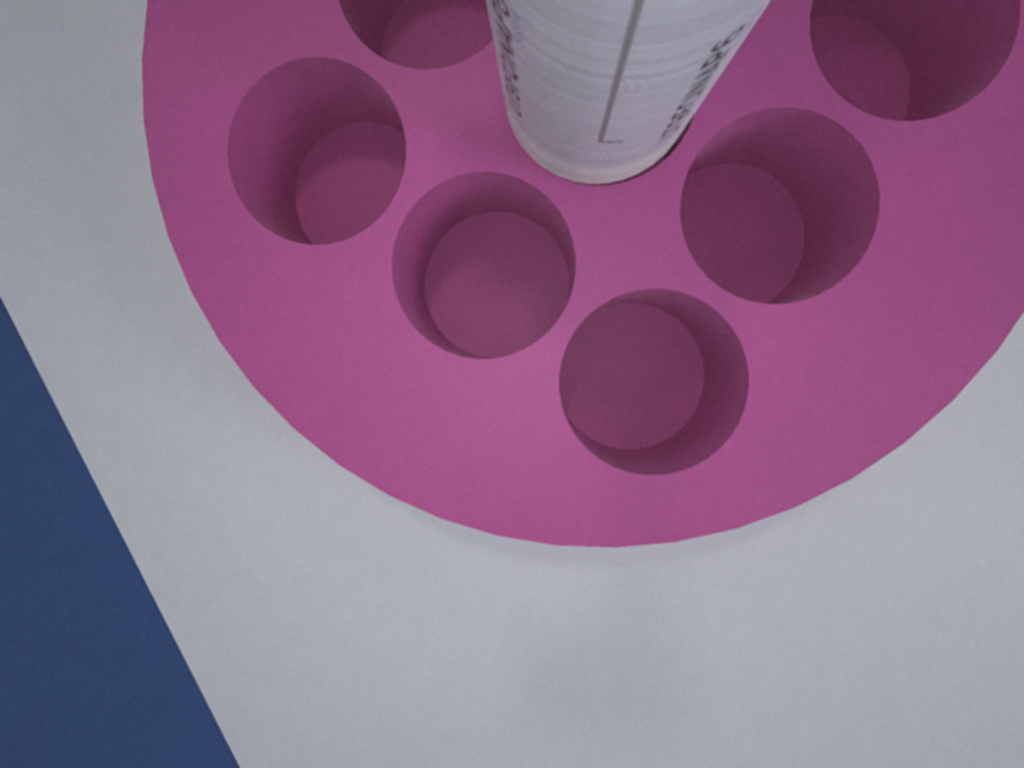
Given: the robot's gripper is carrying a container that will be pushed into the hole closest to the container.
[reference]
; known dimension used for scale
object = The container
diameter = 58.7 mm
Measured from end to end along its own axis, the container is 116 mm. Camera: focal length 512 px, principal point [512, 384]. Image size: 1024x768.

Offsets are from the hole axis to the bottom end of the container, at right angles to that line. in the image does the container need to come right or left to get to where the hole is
right

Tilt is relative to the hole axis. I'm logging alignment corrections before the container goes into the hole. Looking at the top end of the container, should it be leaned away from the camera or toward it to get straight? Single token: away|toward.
away

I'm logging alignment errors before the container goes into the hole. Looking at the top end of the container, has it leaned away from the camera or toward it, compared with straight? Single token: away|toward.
toward

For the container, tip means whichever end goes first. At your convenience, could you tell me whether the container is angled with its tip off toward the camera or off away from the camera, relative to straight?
Away

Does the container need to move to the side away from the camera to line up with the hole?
Yes

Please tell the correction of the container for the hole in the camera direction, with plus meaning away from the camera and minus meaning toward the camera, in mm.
+1.1 mm

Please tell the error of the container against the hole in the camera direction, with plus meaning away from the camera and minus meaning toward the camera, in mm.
-1.1 mm
